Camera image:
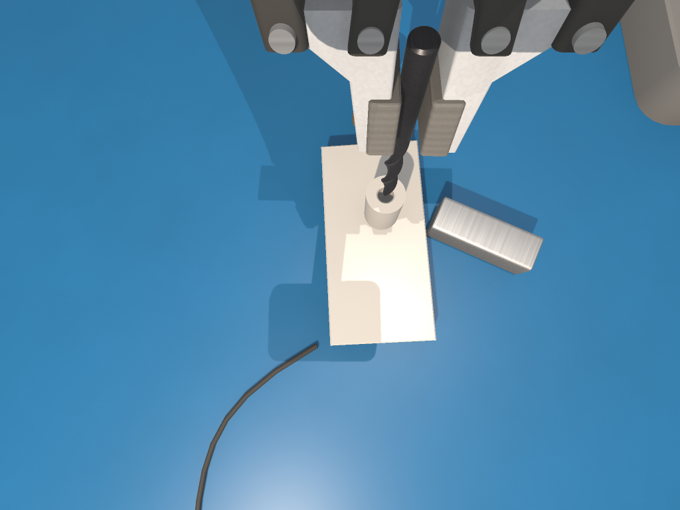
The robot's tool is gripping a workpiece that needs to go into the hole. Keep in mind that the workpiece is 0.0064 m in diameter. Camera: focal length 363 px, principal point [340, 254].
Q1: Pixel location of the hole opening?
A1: [385, 194]
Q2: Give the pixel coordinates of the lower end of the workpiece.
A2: [387, 188]
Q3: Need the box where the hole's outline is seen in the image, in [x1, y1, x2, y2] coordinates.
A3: [377, 186, 394, 202]
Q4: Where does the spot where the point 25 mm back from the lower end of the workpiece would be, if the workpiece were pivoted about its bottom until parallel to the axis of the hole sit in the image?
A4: [393, 163]
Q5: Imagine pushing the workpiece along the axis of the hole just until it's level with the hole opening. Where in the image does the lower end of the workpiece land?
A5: [385, 194]
